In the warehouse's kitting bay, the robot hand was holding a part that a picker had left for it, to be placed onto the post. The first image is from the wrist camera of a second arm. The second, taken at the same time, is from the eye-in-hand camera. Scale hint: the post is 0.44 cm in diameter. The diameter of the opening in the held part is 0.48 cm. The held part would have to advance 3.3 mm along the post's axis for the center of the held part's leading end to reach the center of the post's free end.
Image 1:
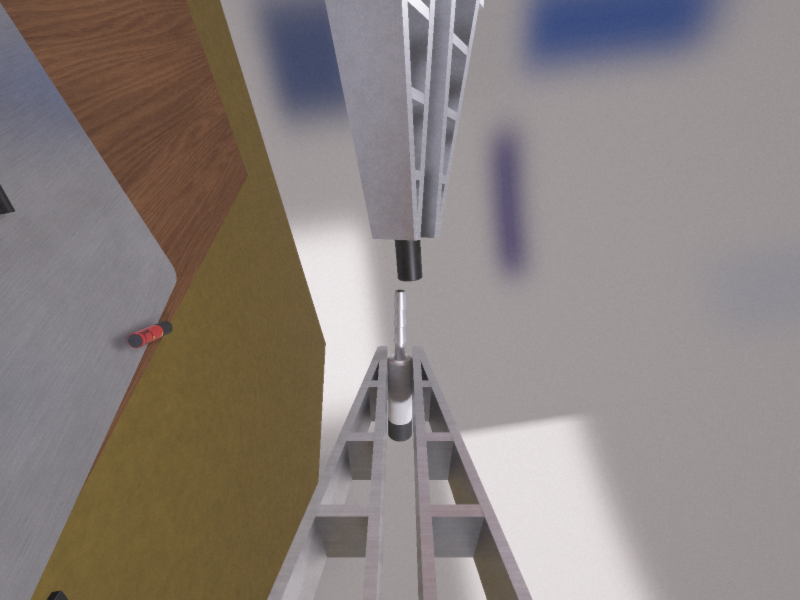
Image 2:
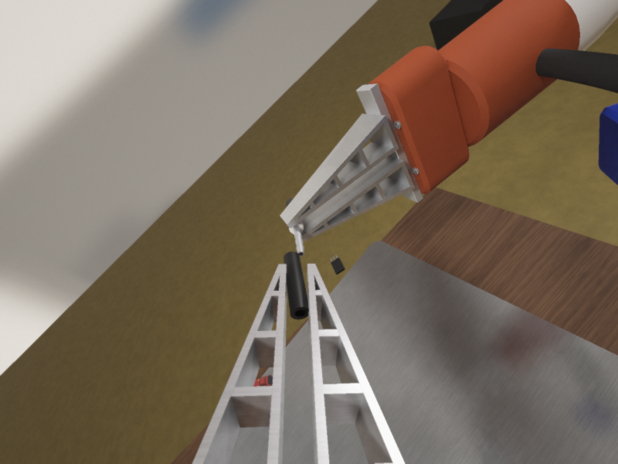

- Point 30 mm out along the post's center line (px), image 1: (400, 201)
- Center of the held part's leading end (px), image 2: (291, 257)
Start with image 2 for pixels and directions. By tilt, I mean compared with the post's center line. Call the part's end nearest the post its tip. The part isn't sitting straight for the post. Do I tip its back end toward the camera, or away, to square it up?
Toward
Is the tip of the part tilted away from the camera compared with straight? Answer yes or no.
no
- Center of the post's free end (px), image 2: (301, 254)
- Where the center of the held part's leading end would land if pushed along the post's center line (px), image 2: (291, 253)
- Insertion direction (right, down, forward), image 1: [0.00, 0.94, 0.33]
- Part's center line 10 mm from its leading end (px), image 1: (408, 250)
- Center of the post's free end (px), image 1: (400, 290)
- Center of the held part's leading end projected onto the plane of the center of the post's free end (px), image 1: (410, 287)
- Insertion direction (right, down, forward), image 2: [-0.13, -0.54, 0.83]
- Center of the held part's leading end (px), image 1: (410, 278)
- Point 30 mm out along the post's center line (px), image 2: (308, 293)
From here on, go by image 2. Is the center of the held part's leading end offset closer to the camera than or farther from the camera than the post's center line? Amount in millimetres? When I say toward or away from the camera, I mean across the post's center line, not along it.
1.4 mm closer
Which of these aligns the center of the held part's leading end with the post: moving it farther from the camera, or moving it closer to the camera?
Farther
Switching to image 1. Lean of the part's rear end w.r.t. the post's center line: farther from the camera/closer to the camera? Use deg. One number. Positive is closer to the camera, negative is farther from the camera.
-1.1
